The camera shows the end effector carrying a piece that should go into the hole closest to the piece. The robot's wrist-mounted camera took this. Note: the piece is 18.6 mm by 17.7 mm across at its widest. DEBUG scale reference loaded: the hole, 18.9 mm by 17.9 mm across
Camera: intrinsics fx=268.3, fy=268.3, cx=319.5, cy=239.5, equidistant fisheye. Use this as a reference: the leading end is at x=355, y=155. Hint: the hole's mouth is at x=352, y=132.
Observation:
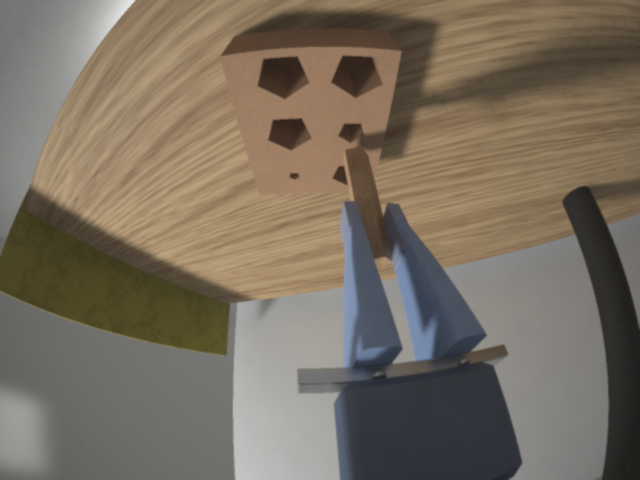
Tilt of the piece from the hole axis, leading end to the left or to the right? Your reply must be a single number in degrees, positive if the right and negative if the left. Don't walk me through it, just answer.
-3
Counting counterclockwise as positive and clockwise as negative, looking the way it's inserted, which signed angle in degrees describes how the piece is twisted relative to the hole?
18°
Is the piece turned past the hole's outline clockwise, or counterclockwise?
counterclockwise
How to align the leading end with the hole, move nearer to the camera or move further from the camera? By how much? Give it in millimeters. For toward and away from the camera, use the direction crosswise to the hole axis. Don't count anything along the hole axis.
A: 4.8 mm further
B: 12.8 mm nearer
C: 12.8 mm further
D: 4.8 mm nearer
B
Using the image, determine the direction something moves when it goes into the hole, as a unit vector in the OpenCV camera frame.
[-0.02, -0.89, 0.46]
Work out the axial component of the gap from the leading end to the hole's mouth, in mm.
10.7
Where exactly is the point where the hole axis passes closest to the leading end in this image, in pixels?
x=353, y=142
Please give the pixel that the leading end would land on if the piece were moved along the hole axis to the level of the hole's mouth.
x=353, y=145
